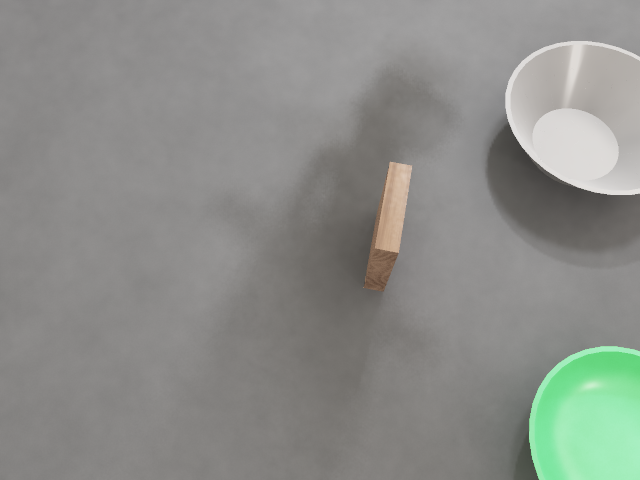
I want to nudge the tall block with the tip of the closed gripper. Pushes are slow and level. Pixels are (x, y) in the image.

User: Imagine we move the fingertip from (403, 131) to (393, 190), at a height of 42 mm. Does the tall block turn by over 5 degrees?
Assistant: No
